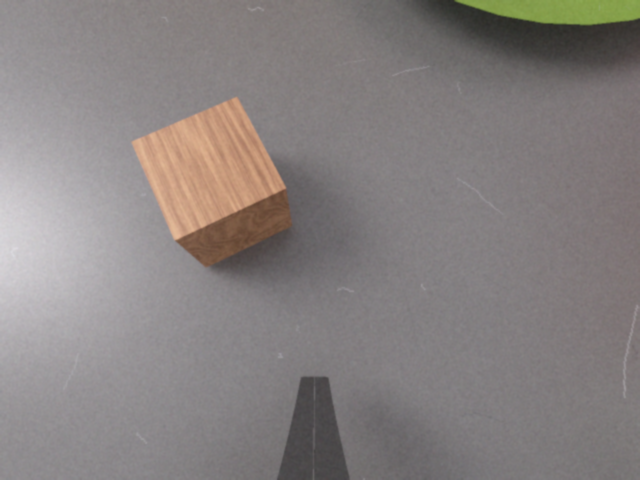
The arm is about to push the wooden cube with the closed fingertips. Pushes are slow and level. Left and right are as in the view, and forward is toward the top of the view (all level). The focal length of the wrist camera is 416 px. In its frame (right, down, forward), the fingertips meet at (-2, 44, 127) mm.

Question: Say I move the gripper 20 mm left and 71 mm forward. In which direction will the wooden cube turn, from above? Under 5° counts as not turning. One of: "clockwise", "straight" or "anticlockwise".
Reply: anticlockwise

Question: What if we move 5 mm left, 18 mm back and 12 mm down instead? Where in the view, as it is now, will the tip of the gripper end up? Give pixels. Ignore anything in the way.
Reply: (299, 438)

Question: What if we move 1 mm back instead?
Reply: (314, 385)

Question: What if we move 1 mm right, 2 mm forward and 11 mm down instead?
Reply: (316, 375)

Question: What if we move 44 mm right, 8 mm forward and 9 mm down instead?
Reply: (446, 357)

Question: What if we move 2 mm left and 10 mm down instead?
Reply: (309, 381)
